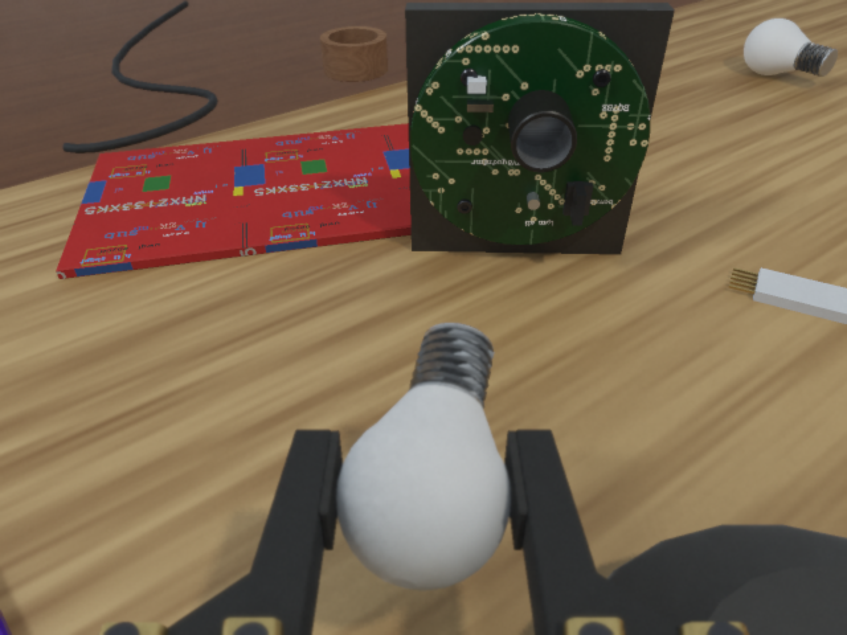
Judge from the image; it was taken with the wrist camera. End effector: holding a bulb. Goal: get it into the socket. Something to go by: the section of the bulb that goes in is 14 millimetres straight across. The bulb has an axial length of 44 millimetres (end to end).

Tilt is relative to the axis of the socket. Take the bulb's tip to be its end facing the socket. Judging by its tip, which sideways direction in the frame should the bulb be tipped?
Left
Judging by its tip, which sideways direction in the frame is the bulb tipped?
Right
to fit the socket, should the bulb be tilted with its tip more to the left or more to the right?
left
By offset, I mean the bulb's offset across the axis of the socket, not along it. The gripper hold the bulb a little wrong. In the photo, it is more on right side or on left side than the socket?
Left side
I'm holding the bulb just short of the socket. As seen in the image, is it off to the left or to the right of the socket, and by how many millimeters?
To the left, 22.9 mm
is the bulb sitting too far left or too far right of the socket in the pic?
too far left
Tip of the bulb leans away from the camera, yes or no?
No
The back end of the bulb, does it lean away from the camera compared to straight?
Yes
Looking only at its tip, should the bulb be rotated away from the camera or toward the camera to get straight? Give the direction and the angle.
Away from the camera, 10.5°
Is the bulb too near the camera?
No
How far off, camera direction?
2.6 mm too far from the camera.
